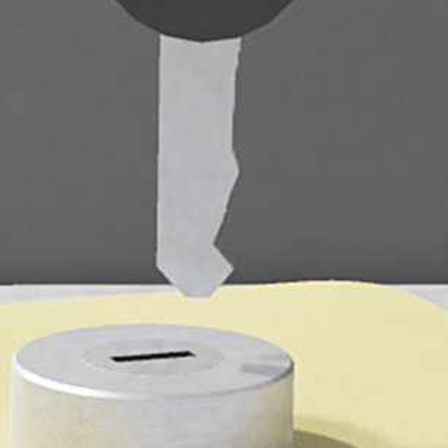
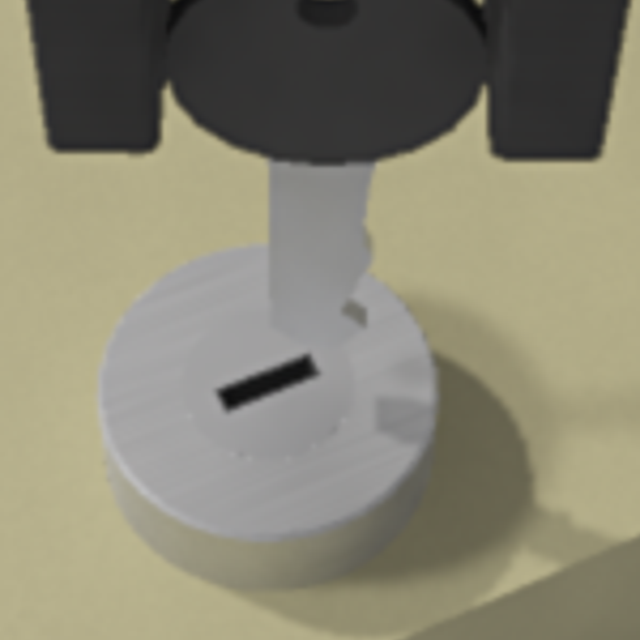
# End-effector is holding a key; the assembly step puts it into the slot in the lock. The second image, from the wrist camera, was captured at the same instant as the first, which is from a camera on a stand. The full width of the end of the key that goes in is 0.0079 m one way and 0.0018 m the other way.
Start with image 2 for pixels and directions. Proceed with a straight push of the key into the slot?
Not yet. Roll the key 26° counterclockwise, as seen from its rear end. Move the key 4.2 mm left. Then slide it straight in.
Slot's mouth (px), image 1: (153, 357)
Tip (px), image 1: (197, 296)
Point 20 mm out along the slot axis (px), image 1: (156, 154)
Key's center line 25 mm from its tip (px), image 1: (202, 39)
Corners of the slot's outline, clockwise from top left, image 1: (108, 357), (189, 350), (197, 356), (116, 363)
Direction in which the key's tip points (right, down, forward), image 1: [-0.01, 0.99, 0.15]
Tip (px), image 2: (321, 337)
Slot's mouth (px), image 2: (268, 382)
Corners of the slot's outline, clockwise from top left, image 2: (214, 390), (309, 352), (321, 375), (225, 413)
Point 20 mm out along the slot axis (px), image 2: (265, 244)
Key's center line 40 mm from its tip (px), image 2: (327, 11)
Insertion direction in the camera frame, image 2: [-0.01, 0.61, 0.79]
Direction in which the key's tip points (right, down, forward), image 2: [-0.01, 0.61, 0.79]
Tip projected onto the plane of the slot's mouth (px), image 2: (320, 377)
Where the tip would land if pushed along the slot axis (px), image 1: (196, 357)
